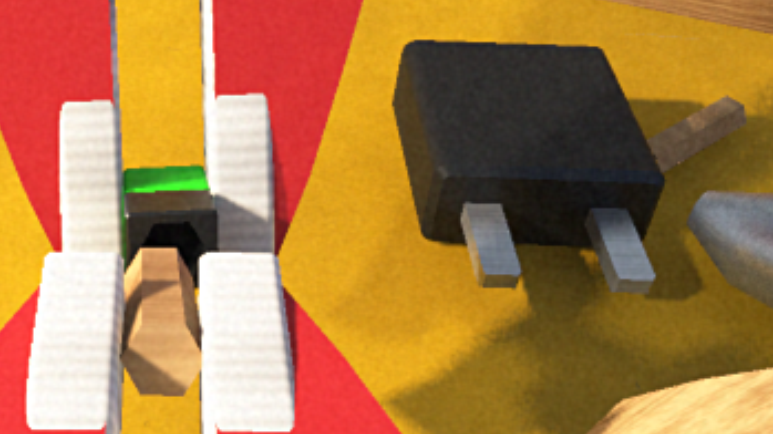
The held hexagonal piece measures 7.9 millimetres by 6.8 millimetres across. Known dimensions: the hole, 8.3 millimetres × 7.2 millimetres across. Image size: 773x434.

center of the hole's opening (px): (172, 251)
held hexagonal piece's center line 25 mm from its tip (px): (162, 345)
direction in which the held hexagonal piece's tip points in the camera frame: [0.00, -0.16, 0.99]
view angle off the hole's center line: 17.6°
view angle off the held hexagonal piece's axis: 15.0°
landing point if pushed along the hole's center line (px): (156, 264)
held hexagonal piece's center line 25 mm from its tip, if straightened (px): (167, 361)
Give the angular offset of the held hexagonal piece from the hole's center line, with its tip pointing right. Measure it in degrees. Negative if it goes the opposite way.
0.7
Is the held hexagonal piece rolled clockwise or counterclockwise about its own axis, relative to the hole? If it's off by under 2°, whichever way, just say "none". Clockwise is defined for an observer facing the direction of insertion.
clockwise
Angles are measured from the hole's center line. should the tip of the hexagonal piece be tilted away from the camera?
no
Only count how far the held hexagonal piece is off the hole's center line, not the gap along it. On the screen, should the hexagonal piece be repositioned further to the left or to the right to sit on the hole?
It should be repositioned further to the right.
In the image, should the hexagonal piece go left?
No
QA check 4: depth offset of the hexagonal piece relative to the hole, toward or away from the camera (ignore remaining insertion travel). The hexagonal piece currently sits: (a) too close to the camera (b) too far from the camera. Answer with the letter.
b
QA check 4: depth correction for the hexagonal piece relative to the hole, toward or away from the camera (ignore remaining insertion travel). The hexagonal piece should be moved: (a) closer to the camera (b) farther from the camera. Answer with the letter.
a
